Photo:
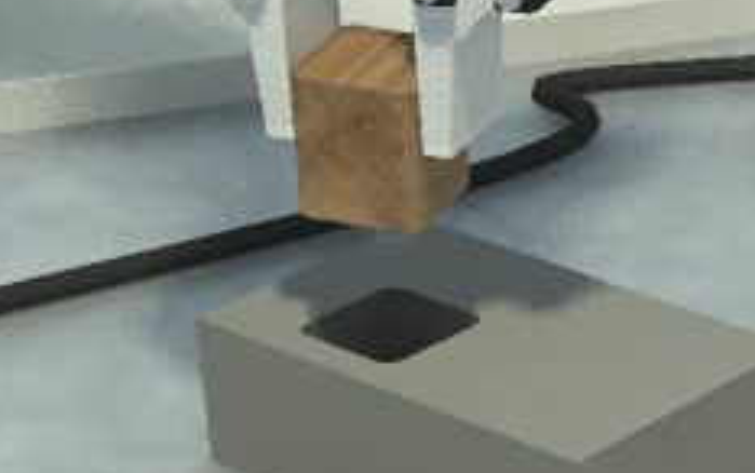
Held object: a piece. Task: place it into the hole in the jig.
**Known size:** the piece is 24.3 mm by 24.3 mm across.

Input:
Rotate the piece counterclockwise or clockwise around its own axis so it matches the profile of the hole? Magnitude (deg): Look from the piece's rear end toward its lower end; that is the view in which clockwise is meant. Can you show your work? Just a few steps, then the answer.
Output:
Across its lower end, its midline runs from (326, 189) to (444, 209)
Matched to the hole, that would run from (340, 181) to (431, 218)
So it's rolled about 21° counterclockwise
Final answer: Clockwise, 21°
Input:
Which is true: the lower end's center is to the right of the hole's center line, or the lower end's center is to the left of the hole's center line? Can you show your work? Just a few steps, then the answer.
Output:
Lower end at (385, 199), hole at (390, 324)
Gap along the axis ≈ 24.6 mm
Pushed straight in, it lands at (395, 322)
Its miss has a component of 5.1 px right
Scale that way ≈ 5.5 px/mm
Offset = 5.1 / 5.5 = 0.9 mm
Final answer: Right
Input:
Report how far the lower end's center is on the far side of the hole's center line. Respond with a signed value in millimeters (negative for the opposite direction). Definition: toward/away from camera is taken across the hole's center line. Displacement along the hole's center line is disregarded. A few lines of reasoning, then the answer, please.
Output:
Lower end at (385, 199), hole at (390, 324)
Gap along the axis ≈ 24.6 mm
Pushed straight in, it lands at (395, 322)
Its miss has a component of 1.9 px to the far side
Scale that way ≈ 2.29 px/mm
Offset = 1.9 / 2.29 = 0.8 mm
Final answer: 0.8
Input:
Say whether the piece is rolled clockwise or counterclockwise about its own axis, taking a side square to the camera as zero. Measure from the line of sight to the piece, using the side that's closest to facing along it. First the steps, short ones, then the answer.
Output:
Across its lower end, its midline runs from (326, 189) to (444, 209)
Square to the camera, that would run from (319, 202) to (450, 196)
So it's rolled about 26° clockwise
Final answer: Clockwise
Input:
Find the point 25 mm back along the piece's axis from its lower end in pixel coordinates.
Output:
(378, 72)
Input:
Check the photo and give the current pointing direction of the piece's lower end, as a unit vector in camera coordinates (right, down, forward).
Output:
[-0.04, 0.86, 0.50]
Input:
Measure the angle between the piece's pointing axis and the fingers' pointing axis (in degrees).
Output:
3°
